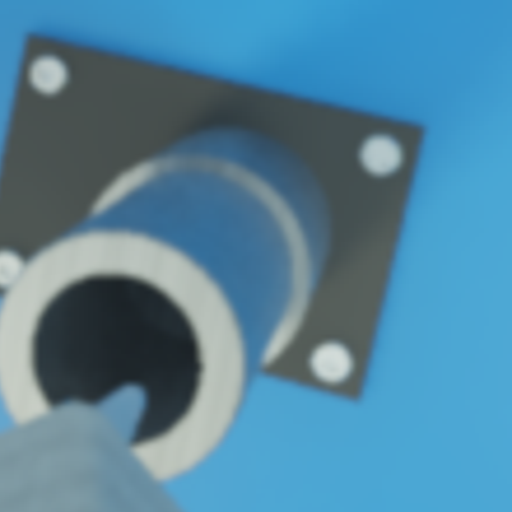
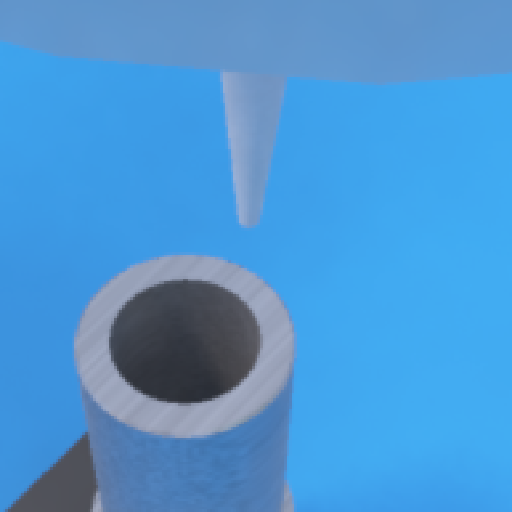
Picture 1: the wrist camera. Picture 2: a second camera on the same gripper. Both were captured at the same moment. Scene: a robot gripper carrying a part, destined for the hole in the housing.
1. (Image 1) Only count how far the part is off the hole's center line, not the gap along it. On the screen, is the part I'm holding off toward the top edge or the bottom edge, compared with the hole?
top
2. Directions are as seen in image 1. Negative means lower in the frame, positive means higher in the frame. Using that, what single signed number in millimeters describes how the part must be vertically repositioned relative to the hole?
-3 mm
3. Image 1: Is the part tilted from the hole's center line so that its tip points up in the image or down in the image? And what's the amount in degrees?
1.4 degrees down
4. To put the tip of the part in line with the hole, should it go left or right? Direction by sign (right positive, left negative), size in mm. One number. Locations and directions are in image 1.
-7
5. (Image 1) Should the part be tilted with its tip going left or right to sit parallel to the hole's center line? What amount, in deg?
0.3 degrees left
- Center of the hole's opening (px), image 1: (115, 359)
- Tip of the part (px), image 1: (132, 398)
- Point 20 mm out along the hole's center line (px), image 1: (65, 417)
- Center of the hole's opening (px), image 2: (185, 339)
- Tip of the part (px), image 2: (249, 219)
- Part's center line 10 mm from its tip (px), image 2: (251, 151)
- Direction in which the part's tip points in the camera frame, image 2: [0.00, 0.57, 0.82]
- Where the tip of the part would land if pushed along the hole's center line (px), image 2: (246, 342)
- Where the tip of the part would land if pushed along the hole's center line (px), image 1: (179, 335)
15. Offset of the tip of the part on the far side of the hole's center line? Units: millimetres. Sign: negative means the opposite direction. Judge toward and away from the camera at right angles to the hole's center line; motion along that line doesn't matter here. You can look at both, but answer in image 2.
0
